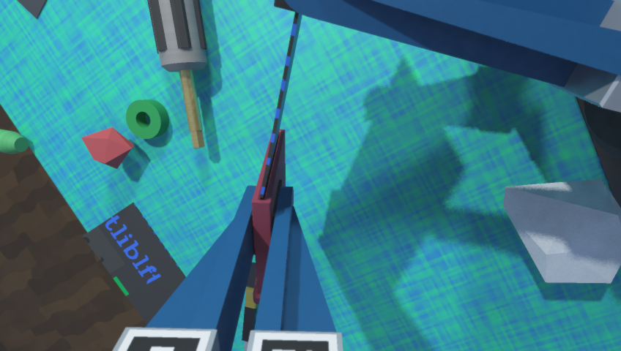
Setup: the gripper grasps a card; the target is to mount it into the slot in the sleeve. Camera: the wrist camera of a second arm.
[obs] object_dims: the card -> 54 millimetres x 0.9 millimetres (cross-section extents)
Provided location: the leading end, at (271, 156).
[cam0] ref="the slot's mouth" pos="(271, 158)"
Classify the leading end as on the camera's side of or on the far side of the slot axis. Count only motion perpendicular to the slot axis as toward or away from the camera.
camera's side

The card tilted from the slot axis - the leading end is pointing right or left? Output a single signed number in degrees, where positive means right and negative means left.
-11

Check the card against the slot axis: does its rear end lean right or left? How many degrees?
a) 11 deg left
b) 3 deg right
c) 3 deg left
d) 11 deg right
d

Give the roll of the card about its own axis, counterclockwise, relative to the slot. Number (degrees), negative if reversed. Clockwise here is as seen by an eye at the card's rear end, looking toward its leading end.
0

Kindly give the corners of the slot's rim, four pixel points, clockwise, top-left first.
(276, 131), (280, 131), (264, 197), (259, 197)

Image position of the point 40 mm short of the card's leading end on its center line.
(295, 36)

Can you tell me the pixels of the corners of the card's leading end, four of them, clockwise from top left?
(277, 129), (279, 129), (263, 195), (260, 195)

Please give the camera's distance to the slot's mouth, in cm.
12.4 cm

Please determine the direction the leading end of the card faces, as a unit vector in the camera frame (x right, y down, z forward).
[-0.22, 0.85, 0.47]

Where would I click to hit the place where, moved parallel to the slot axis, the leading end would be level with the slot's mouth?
(271, 160)

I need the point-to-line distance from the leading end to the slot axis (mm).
1 mm
